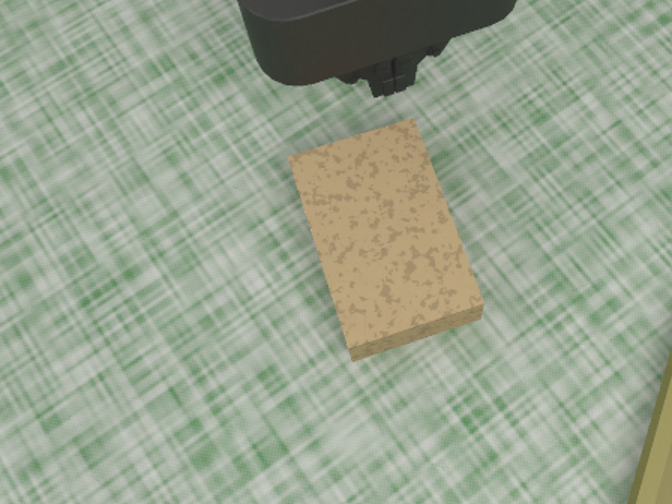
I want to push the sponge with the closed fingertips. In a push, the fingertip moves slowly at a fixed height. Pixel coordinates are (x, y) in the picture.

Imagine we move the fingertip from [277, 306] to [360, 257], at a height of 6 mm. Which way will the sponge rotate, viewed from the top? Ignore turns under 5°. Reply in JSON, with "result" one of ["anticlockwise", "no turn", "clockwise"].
{"result": "no turn"}
